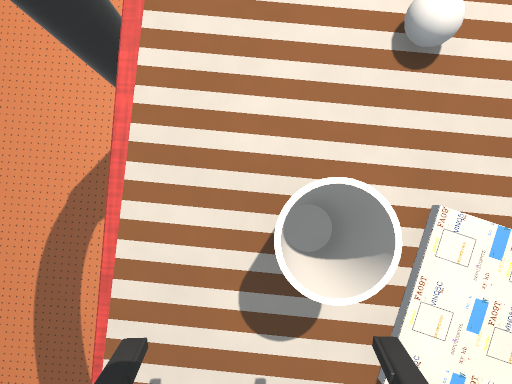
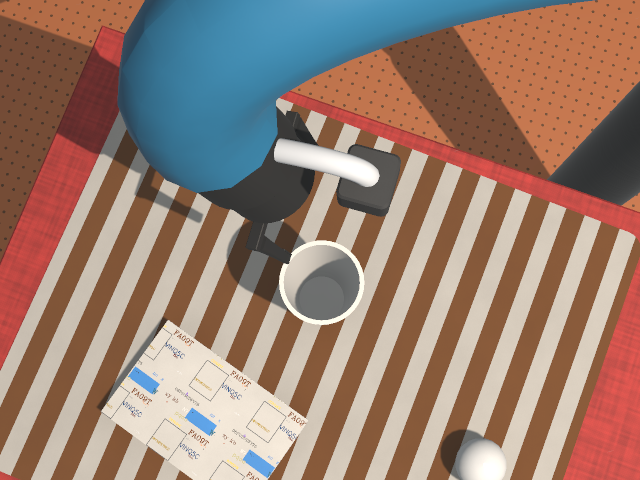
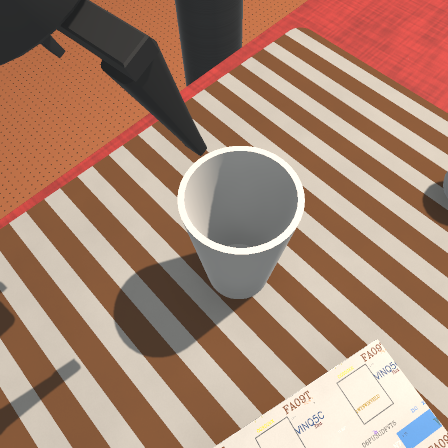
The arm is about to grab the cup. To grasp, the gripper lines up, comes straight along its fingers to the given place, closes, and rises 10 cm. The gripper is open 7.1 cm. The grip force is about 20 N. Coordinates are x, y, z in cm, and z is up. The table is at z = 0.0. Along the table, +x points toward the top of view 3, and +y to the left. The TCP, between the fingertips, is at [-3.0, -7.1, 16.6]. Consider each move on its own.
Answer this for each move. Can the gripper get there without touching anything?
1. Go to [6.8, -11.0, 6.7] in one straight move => Yes
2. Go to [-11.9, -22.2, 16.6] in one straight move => Yes
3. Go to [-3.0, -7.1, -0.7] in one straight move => No
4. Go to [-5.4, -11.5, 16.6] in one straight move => Yes
